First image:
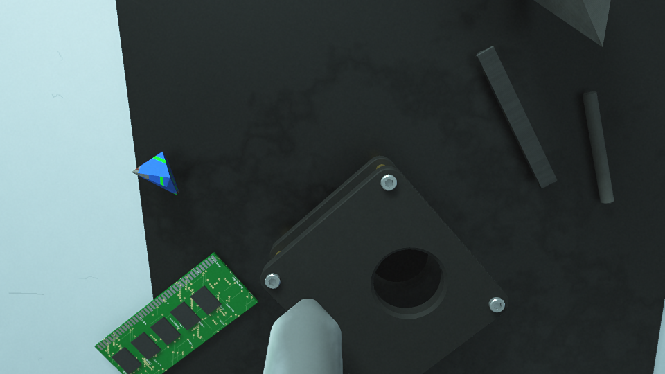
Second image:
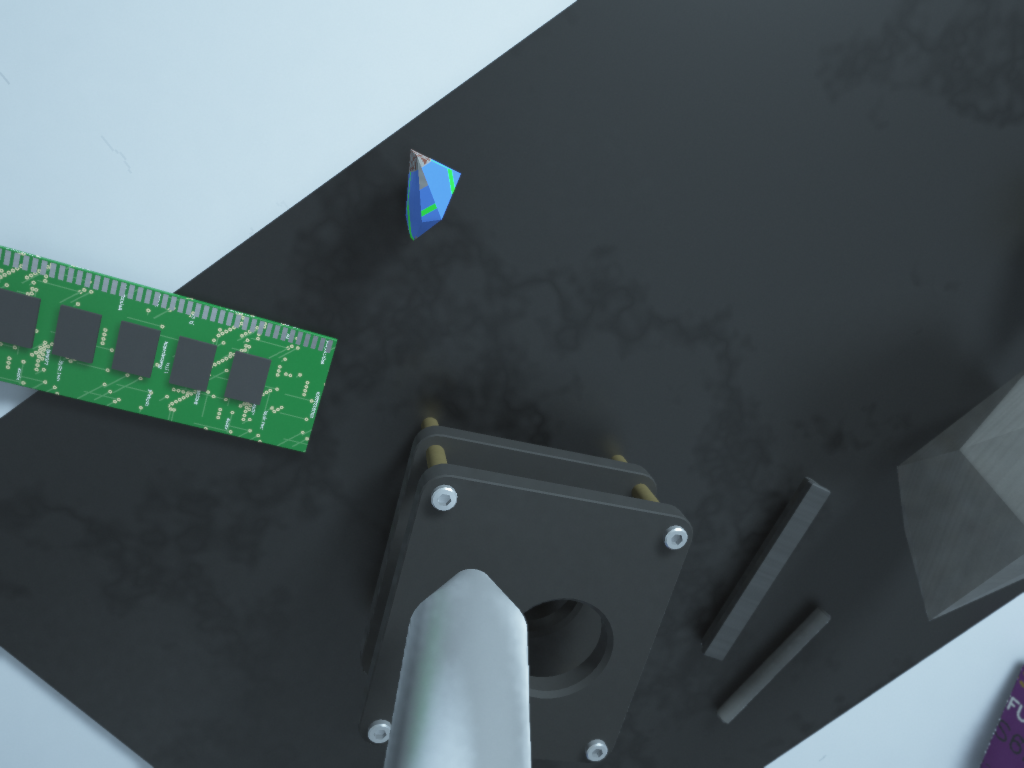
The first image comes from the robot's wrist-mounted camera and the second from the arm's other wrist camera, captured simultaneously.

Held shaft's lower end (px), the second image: (471, 584)
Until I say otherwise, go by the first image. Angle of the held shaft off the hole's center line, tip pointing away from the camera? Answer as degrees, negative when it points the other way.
-12
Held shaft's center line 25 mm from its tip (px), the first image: (304, 361)
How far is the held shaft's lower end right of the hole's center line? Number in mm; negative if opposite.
-39.1
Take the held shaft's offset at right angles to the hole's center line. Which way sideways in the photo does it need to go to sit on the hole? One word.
right
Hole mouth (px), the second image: (556, 649)
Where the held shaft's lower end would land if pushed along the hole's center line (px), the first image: (310, 290)
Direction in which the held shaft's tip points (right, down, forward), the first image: [0.00, -0.42, 0.91]
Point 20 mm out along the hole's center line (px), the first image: (418, 308)
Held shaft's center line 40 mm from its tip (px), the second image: (459, 744)
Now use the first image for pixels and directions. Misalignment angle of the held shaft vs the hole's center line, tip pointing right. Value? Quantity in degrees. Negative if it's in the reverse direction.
1
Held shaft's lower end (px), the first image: (308, 307)
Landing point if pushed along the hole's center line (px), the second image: (463, 550)
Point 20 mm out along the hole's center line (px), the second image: (576, 705)
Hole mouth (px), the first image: (409, 283)
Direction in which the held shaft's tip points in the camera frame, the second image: [0.00, -0.42, 0.91]
